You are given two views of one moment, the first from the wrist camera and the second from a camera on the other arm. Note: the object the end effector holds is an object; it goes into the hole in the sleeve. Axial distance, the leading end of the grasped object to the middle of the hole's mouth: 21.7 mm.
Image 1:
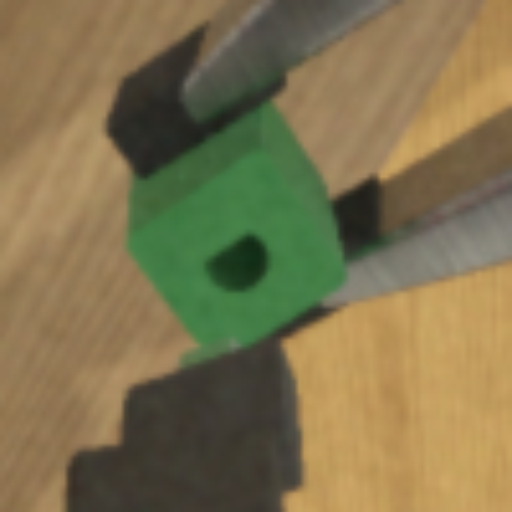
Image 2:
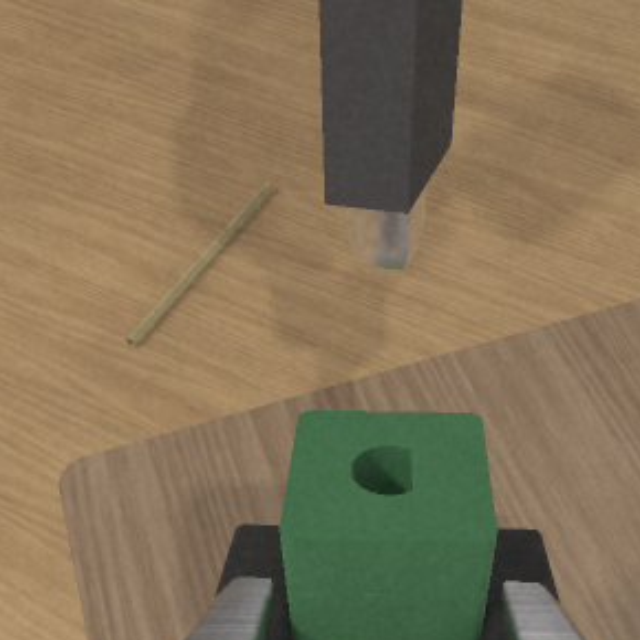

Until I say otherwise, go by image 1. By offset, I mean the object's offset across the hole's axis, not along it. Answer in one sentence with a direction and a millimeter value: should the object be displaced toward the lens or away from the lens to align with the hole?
It should be displaced 2.4 mm toward the lens.

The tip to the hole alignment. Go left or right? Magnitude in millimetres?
right, 3.9 mm

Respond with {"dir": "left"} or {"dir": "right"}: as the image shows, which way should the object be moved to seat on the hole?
{"dir": "right"}

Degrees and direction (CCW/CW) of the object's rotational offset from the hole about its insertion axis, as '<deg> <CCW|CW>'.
13 CW

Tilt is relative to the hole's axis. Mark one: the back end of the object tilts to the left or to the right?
left

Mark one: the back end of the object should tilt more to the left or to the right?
right
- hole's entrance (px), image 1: [237, 261]
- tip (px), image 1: [211, 357]
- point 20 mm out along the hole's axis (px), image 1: [242, 330]
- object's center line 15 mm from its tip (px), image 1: [210, 419]
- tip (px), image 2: [391, 254]
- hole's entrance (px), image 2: [389, 469]
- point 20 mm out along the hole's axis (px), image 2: [392, 295]
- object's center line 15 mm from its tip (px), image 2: [397, 64]
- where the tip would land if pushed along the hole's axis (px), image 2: [388, 443]
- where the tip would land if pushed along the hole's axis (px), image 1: [208, 281]
